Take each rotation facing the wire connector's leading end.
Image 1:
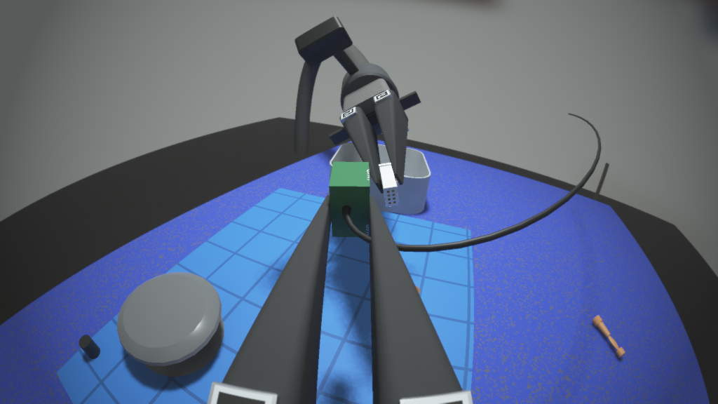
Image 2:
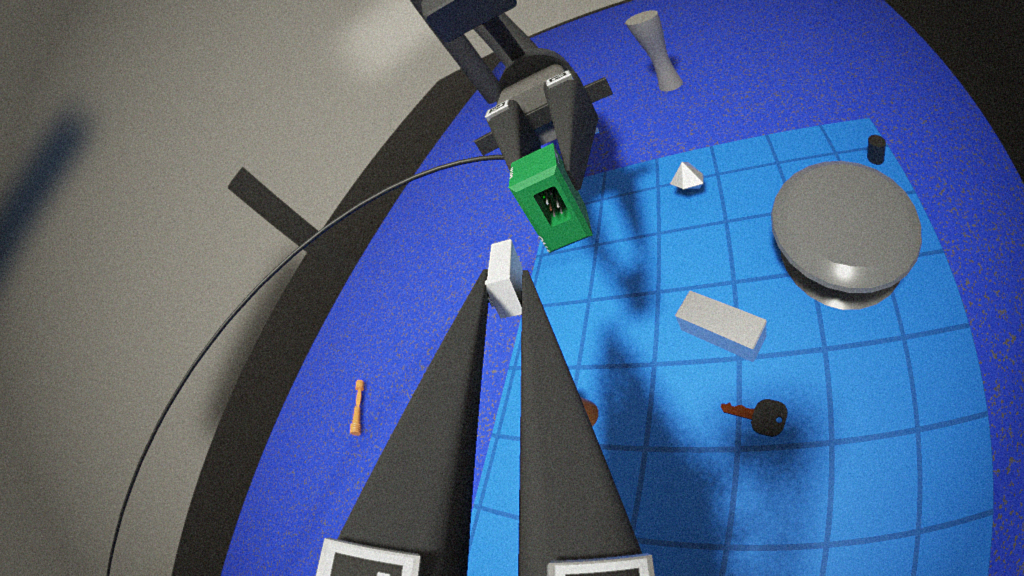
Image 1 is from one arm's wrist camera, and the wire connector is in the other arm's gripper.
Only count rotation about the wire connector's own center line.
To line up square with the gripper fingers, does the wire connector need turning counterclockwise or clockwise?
counterclockwise

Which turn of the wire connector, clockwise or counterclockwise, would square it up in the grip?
counterclockwise
